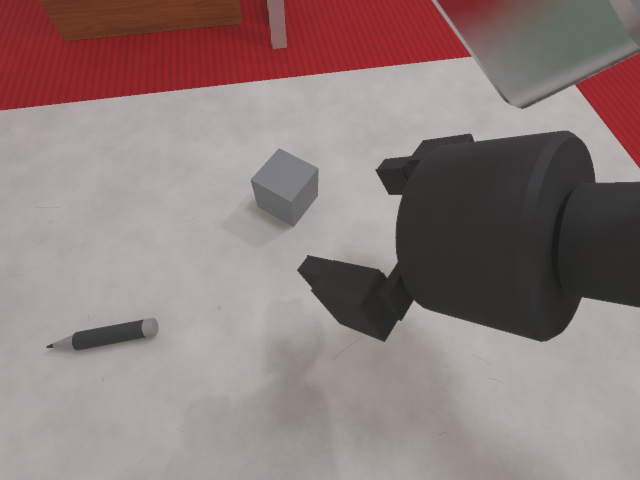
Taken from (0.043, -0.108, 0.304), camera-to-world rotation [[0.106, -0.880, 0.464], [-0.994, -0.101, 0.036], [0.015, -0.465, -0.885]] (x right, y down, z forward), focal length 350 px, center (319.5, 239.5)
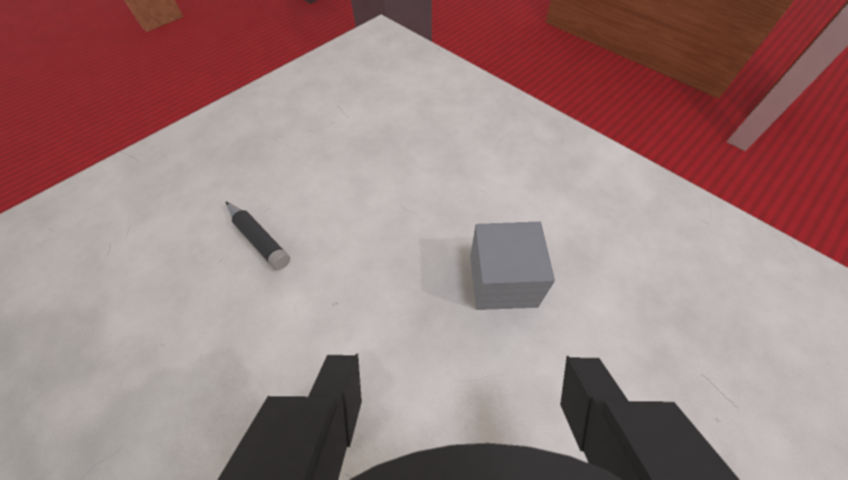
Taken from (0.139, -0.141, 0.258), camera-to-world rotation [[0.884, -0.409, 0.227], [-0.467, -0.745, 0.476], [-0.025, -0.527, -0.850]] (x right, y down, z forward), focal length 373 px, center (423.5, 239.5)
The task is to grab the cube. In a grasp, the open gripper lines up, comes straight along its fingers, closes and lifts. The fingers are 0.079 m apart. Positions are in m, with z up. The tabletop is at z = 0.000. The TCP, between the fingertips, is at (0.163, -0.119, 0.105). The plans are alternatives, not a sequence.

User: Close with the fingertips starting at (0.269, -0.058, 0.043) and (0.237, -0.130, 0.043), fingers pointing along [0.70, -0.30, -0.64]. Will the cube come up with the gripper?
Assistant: No.

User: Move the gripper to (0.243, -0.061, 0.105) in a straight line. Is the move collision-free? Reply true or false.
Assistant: true

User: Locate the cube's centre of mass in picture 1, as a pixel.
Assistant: (286, 188)

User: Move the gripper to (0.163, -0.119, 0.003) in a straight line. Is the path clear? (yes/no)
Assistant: no

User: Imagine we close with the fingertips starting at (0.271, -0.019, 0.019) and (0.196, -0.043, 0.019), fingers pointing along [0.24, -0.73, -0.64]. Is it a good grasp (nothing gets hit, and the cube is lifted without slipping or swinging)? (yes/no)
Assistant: no

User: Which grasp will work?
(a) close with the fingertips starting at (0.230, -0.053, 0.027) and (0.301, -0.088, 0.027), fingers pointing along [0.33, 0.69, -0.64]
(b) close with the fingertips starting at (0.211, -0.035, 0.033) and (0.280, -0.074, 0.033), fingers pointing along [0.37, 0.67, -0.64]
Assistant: (b)

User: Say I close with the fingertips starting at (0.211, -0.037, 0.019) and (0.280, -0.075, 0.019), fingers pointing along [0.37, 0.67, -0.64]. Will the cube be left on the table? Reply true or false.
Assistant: false

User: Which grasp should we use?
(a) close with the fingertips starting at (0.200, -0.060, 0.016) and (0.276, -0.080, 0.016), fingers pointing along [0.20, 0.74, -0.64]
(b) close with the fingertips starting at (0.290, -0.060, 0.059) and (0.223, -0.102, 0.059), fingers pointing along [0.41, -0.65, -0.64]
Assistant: (a)

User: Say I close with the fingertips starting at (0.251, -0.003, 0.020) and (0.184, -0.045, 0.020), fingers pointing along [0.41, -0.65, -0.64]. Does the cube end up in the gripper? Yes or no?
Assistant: No
